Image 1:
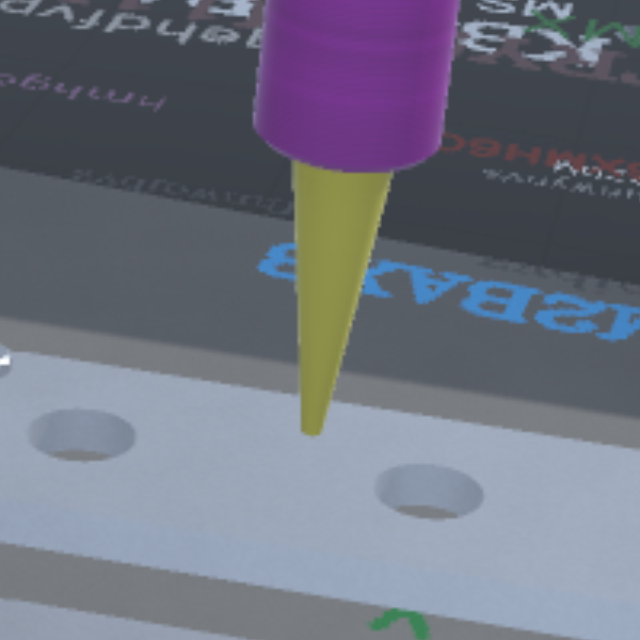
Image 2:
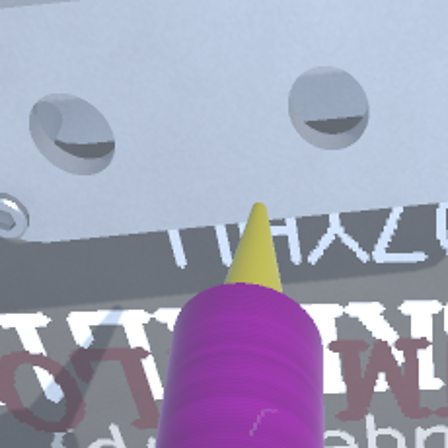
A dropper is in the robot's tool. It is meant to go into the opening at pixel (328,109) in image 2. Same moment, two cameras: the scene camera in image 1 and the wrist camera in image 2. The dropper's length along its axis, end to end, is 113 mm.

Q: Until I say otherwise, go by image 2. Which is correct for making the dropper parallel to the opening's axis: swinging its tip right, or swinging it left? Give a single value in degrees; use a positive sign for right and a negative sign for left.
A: 1.3

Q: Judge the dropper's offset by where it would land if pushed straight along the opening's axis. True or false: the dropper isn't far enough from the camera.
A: False

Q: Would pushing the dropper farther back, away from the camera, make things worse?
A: Yes

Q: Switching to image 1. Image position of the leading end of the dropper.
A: (311, 431)

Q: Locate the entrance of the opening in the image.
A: (428, 491)

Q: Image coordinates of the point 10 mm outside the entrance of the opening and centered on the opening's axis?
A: (437, 409)

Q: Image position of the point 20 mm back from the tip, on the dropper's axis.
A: (332, 258)

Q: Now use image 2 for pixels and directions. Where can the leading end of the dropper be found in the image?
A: (259, 209)

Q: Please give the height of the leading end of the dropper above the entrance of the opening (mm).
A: 9.8

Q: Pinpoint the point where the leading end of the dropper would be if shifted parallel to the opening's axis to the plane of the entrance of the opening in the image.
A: (263, 176)

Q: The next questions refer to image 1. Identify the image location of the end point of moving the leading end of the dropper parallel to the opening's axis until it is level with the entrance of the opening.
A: (303, 512)

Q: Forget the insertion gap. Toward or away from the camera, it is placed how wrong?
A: Too much toward the camera

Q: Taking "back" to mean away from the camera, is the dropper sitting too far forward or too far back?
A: too far forward
